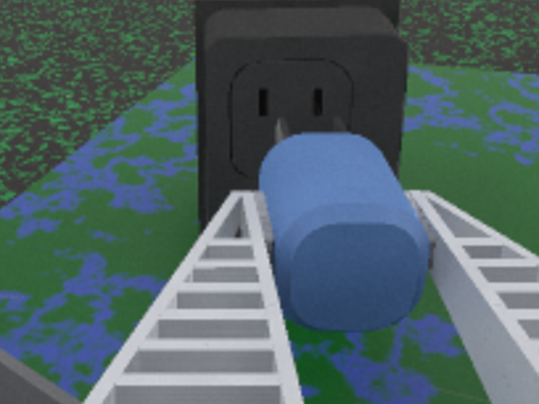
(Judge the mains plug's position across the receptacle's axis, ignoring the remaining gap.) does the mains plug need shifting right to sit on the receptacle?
no

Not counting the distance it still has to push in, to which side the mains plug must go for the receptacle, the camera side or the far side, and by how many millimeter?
To the camera side, 4.4 mm.

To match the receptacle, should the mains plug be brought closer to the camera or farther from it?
Closer

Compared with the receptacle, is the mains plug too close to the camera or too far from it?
Too far

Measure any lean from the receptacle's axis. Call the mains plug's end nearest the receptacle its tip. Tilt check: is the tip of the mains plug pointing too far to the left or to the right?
left
